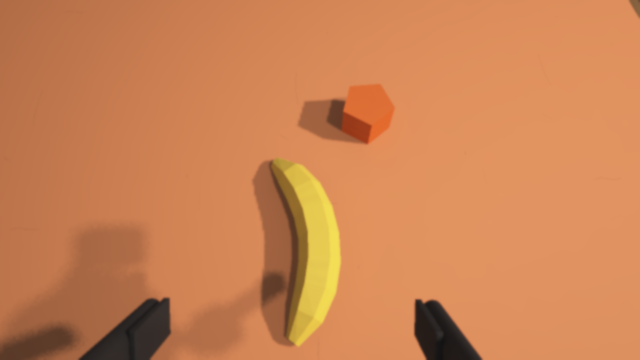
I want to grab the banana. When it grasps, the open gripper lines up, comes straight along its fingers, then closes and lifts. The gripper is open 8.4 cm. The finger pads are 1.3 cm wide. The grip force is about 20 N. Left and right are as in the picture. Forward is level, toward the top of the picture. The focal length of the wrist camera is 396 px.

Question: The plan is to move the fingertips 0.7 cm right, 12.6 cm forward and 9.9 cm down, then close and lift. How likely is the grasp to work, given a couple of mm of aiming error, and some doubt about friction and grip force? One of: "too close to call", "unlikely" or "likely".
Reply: unlikely
